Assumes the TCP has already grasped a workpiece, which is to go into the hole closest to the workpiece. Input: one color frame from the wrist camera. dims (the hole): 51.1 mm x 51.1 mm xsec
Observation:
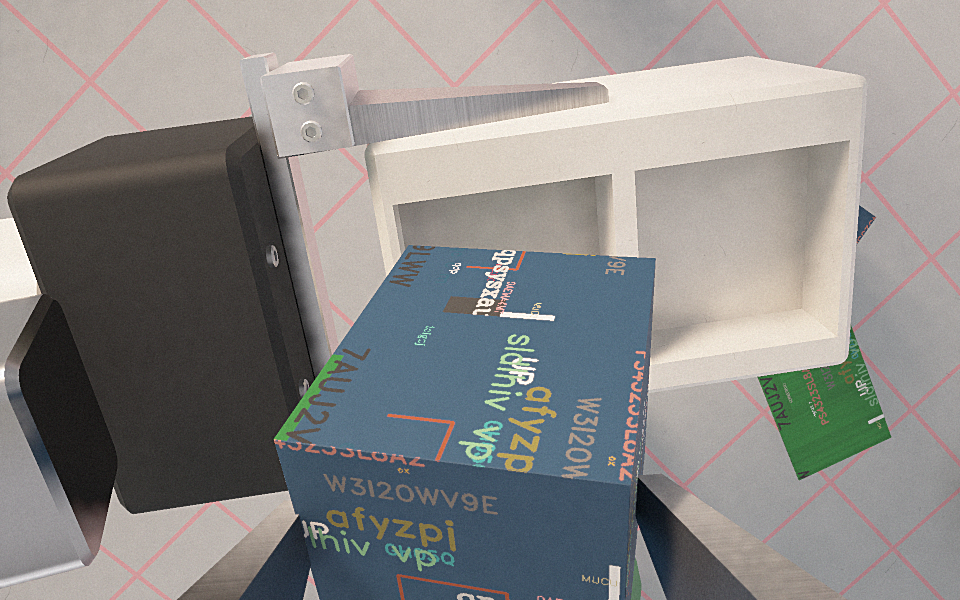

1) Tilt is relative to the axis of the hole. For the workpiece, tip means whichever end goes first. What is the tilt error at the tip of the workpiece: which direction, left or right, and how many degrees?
Right, 21°

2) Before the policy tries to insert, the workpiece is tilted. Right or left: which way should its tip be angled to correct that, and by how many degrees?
Left, 21 degrees

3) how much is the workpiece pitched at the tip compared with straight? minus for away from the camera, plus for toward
+4°

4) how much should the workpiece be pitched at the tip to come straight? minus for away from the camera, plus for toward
-4°

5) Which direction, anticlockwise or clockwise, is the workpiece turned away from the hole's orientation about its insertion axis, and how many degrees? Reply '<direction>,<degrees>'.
clockwise,4

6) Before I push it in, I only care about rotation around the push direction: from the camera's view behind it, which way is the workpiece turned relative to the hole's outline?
Clockwise

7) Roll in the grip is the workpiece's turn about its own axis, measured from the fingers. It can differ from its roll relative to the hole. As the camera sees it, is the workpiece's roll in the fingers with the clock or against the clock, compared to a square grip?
against the clock

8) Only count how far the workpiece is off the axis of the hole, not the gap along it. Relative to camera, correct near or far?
Near

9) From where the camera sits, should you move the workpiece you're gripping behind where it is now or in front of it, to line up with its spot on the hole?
In front

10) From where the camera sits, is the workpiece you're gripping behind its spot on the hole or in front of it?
Behind
